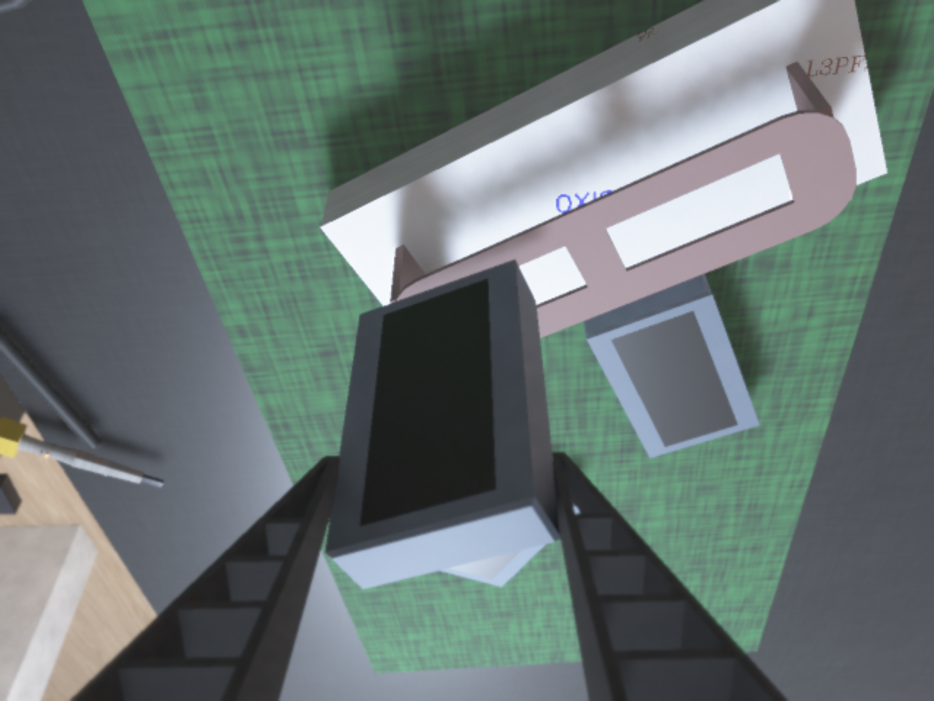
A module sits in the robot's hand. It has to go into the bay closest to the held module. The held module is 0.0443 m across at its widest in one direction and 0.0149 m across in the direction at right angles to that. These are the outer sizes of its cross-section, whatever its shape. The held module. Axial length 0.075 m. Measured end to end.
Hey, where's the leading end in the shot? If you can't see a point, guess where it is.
[447, 305]

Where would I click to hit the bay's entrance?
[502, 298]

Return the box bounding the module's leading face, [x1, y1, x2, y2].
[365, 261, 530, 345]

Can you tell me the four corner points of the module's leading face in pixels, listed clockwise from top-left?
[365, 313], [512, 261], [530, 296], [388, 345]

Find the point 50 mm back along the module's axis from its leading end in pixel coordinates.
[444, 451]

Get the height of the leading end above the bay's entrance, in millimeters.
9 mm

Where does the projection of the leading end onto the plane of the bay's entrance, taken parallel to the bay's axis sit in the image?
[448, 283]

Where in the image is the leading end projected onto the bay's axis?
[503, 320]

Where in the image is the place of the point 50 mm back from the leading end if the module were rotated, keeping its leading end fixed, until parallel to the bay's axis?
[444, 451]

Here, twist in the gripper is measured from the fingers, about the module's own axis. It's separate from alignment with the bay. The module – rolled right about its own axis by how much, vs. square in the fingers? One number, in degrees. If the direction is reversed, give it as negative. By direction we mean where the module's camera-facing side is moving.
-23

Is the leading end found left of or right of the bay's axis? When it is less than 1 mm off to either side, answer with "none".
Left

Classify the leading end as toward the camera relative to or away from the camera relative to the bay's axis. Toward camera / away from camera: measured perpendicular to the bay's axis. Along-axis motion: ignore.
Toward

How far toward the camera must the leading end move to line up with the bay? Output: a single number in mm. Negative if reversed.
-6

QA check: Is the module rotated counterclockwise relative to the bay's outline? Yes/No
No

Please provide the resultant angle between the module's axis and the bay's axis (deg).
0 degrees
